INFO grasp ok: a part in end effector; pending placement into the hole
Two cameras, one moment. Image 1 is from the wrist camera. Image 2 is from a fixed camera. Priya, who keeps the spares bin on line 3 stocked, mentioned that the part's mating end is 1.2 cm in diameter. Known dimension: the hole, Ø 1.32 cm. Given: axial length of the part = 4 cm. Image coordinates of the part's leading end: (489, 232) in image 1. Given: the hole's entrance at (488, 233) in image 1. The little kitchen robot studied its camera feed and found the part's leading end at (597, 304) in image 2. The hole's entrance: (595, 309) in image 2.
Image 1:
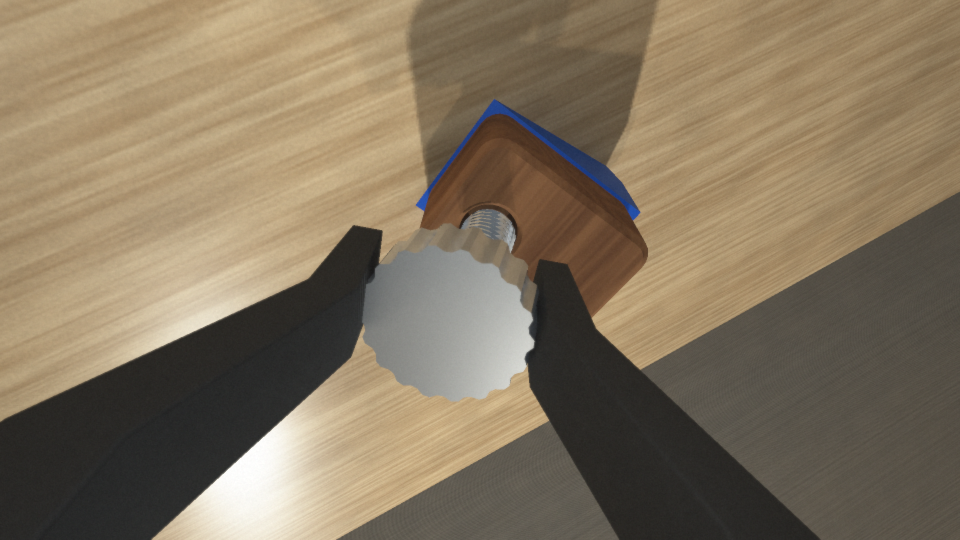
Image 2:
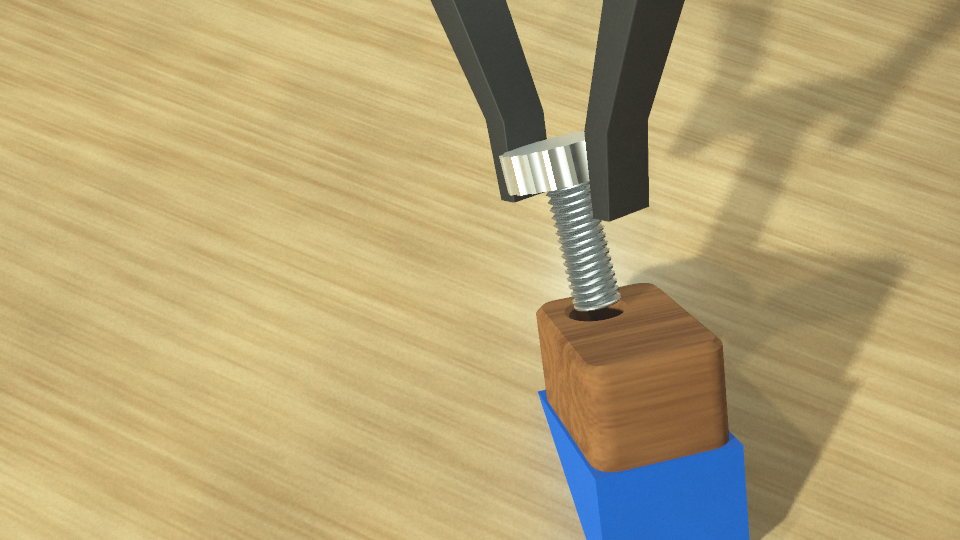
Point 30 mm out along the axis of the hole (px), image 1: (487, 302)
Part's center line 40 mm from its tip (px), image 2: (558, 142)
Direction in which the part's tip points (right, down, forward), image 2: [0.25, 0.95, 0.19]
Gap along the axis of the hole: 1.1 mm
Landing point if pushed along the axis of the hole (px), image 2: (598, 308)
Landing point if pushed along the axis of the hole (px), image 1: (489, 230)

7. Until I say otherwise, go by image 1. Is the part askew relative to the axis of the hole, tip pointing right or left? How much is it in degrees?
Right, 10°

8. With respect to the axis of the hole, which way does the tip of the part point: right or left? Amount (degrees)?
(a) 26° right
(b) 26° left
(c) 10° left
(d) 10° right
d

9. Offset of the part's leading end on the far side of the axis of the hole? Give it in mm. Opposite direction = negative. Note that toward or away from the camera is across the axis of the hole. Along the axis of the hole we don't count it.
-0.7

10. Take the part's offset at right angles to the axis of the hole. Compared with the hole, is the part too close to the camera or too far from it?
Too close

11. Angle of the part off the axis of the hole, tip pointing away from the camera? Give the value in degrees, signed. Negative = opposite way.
1

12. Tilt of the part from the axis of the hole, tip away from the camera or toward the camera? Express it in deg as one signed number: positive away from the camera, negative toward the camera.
1

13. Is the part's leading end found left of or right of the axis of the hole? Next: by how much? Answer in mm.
Right, 0.2 mm
